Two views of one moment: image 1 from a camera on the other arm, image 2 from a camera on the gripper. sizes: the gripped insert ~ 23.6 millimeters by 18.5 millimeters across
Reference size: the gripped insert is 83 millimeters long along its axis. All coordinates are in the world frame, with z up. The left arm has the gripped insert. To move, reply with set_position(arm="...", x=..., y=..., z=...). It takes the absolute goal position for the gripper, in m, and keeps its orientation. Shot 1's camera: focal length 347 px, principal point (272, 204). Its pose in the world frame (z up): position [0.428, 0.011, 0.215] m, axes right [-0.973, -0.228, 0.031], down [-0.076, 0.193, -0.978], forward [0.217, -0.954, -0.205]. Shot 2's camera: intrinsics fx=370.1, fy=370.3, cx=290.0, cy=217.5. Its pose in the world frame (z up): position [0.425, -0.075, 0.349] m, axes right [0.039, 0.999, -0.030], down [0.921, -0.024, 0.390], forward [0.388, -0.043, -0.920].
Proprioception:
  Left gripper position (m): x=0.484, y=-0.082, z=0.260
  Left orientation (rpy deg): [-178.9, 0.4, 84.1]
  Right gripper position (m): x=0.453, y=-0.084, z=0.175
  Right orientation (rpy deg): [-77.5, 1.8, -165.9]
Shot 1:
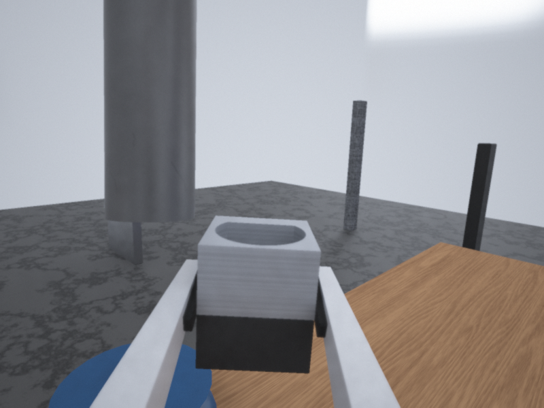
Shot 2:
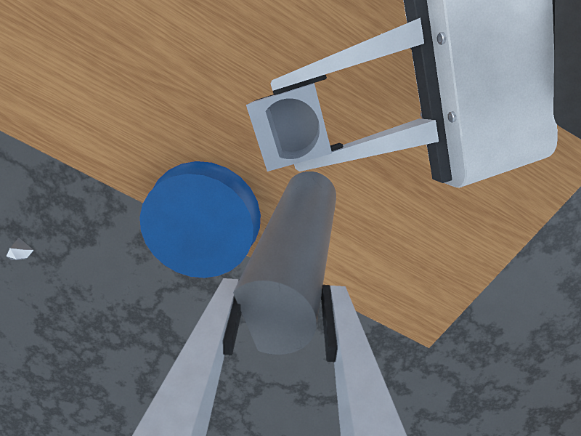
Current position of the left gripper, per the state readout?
x=0.484, y=-0.082, z=0.260

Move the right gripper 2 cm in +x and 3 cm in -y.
set_position(arm="right", x=0.473, y=-0.114, z=0.175)

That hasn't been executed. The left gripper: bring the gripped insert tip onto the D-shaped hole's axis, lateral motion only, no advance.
set_position(arm="left", x=0.455, y=-0.090, z=0.259)
